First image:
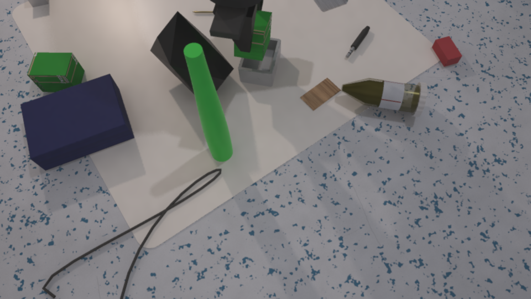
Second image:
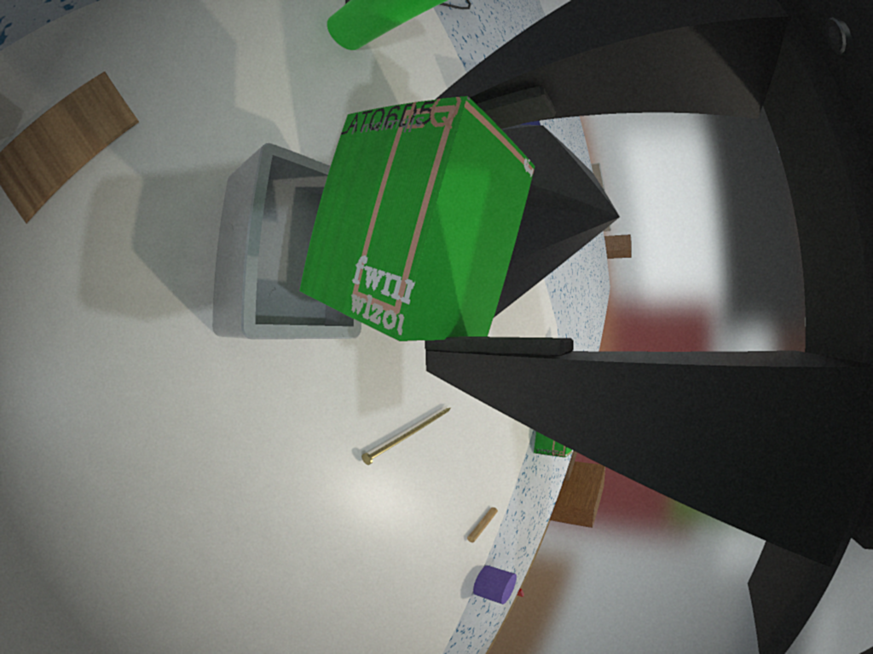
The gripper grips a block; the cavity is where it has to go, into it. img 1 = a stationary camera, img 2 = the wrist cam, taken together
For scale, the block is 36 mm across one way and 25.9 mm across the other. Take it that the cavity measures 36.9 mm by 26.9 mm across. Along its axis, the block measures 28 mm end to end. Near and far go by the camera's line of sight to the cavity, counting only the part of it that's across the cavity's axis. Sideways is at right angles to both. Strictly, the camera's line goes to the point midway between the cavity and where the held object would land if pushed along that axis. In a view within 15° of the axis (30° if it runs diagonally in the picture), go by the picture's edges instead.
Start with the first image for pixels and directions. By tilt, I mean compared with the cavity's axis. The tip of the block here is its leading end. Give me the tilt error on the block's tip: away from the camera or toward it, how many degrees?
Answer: Toward the camera, 18°

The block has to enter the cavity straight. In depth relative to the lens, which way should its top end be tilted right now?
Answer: Toward the lens

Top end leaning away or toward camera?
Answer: away

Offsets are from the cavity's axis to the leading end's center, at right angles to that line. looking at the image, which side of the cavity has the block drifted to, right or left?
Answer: left

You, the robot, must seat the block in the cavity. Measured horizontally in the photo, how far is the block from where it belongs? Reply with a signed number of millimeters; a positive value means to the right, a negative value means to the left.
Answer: -6.4 mm

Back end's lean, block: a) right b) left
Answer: a

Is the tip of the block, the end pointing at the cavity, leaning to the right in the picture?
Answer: No

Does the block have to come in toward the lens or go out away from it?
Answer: out

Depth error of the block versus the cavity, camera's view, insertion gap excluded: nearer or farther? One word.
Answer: nearer

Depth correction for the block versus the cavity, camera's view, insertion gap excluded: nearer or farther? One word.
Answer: farther
